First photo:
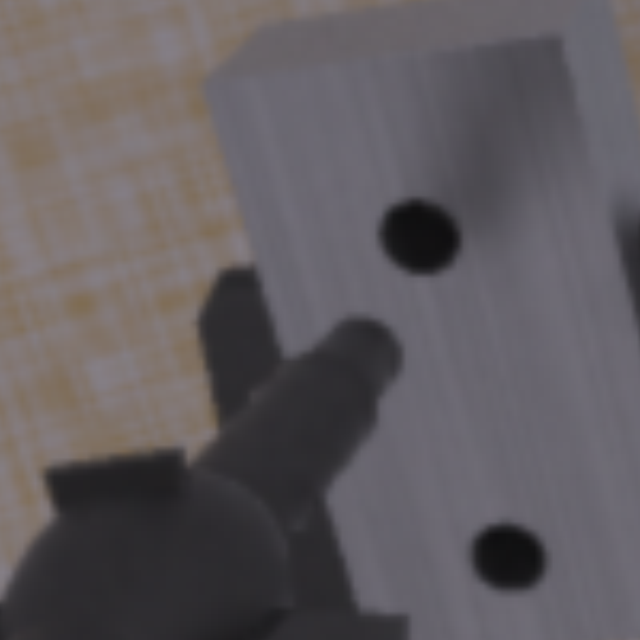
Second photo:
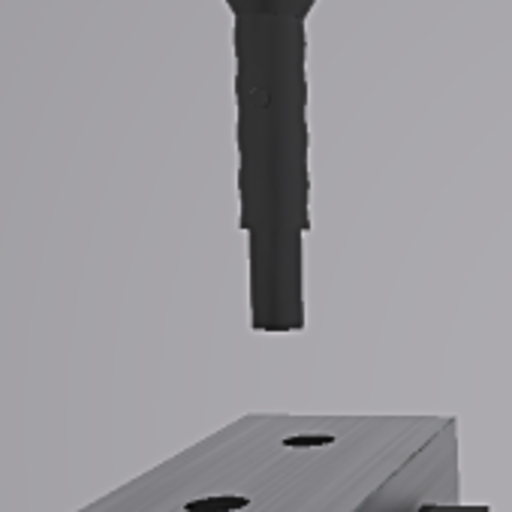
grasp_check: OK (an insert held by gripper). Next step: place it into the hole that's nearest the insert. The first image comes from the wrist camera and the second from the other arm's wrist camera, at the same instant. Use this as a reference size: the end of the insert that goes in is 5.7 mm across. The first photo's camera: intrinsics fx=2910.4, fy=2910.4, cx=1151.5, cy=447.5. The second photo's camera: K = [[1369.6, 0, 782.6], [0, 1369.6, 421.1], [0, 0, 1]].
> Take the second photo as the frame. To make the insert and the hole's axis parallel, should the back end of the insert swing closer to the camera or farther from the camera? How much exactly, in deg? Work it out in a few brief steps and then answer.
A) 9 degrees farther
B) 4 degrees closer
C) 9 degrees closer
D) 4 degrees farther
If it were straight, the insert would be seen about 81° from end-on
It's seen about 85° from end-on
Its back end leans 85 - 81 = 4° farther from the camera, so its tip points closer to the camera
Answer: B
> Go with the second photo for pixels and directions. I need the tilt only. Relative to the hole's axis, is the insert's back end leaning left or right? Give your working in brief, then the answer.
Tip at [277, 328]
30 mm back along its center line: [270, 62]
If it were straight, that would be at [258, 61]
The difference has a component of 12.6 px right
At about 9.54 px/mm, that's 12.6 / 9.54 = 1.3 mm
Its back end leans asin(1.3 / 30) = 2° that way, so its tip points left
Answer: right
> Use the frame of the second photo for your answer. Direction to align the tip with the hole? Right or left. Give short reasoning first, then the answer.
Tip at [277, 328], hole at [308, 440]
Gap along the axis ≈ 14.2 mm
Pushed straight in, it lands at [286, 447]
Its miss has a component of 22.2 px left
Scale that way ≈ 8.88 px/mm
Offset = 22.2 / 8.88 = 2.5 mm
Answer: right
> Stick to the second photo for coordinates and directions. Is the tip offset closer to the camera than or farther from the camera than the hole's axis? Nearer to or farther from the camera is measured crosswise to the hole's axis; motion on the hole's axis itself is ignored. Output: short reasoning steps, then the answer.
The second photo: tip at [277, 328], hole at [308, 440]
The first photo: tip at [364, 353], hole at [420, 237]
Let g be the gap along the axis, d the offset away from the second photo's camera, and s the offset to the right in the second photo
s ≈ -2.5 mm
In the second photo it looks 13.2 mm out along the axis: 0.97 g + 0.23 d = 13.2
In the first photo it looks 1.4 mm across the axis (right is positive): -0.92 d + 0.4 s = 1.4
Solving: g = 14.2 mm, d = -2.6 mm
Answer: closer
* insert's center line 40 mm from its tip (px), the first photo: [185, 568]
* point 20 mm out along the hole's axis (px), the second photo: [296, 275]
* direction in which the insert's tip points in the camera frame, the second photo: [-0.03, 0.99, 0.15]
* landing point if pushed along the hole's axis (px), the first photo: [413, 281]
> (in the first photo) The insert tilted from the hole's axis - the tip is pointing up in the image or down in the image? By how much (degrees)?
down, 4 degrees
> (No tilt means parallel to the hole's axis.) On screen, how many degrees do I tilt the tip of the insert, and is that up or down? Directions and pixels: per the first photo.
4°, up
